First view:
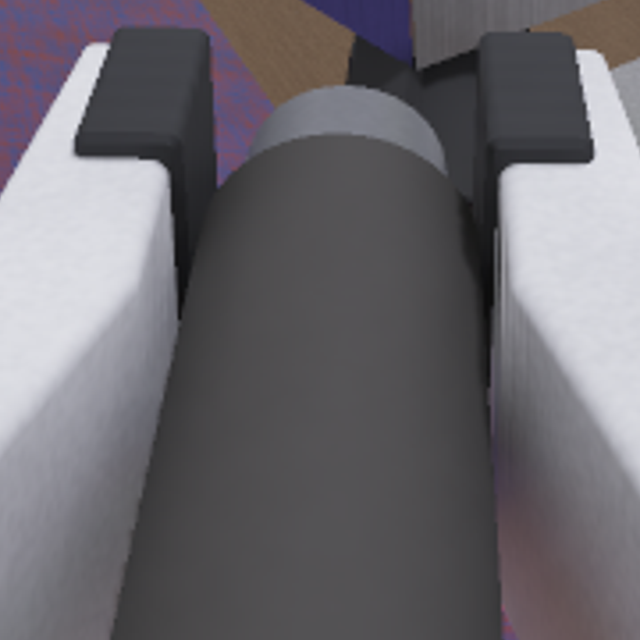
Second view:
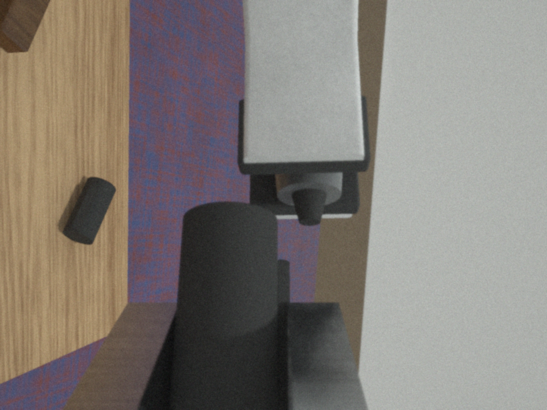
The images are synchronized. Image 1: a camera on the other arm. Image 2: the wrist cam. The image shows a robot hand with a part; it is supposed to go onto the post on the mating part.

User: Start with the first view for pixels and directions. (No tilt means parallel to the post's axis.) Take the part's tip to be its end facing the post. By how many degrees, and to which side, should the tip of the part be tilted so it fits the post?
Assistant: 2° to the right

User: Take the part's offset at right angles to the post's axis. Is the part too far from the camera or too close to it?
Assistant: Too far from the camera, by 16.0 mm.

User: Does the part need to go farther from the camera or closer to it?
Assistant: Closer to the camera, by 16.0 mm.

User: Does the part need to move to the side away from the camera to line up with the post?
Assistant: No

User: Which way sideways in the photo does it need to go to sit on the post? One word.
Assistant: left

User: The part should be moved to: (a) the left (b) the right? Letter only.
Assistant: a

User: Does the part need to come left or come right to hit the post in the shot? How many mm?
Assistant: Left, 6.8 mm
